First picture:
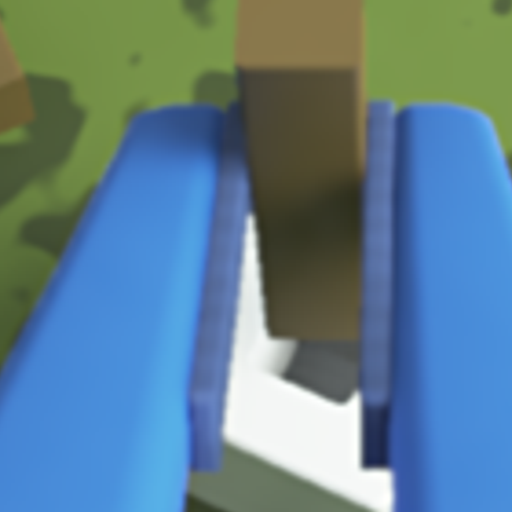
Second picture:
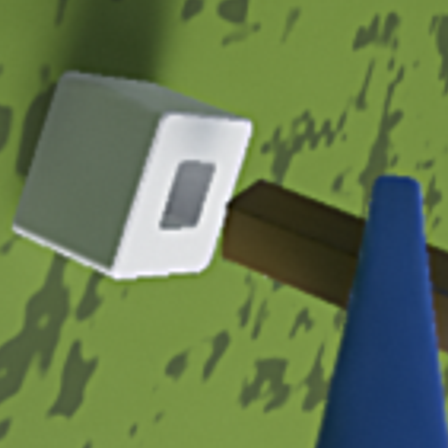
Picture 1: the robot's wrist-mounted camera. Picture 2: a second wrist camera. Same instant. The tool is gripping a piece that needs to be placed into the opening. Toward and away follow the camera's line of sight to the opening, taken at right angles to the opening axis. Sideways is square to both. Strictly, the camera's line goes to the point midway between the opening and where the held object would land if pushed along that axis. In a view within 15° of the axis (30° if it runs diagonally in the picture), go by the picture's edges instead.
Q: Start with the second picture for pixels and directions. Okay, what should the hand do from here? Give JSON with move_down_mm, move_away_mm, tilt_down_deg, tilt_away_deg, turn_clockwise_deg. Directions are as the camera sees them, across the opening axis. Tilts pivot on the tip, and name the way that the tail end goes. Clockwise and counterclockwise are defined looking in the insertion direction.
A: {"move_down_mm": 0.0, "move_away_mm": 0.0, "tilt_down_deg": 0, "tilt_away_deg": 0, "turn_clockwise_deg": 25}
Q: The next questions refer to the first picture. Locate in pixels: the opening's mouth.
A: [321, 337]
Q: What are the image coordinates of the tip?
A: [318, 290]
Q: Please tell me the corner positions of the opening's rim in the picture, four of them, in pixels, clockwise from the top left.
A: [295, 266], [396, 310], [347, 411], [244, 364]
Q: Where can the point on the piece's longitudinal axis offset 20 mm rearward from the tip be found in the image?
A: [309, 160]
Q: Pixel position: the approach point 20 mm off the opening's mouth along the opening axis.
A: [314, 217]
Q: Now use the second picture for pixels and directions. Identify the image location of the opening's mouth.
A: [188, 195]
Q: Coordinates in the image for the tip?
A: [241, 217]
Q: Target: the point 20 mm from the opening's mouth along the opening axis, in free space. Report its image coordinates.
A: [322, 251]
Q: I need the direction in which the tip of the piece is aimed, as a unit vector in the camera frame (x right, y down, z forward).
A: [-0.88, -0.26, 0.40]
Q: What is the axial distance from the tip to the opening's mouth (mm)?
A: 8.2
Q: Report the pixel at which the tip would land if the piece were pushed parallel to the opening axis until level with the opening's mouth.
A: [188, 195]
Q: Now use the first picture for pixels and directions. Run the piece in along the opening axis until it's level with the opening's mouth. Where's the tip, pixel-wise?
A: [320, 337]
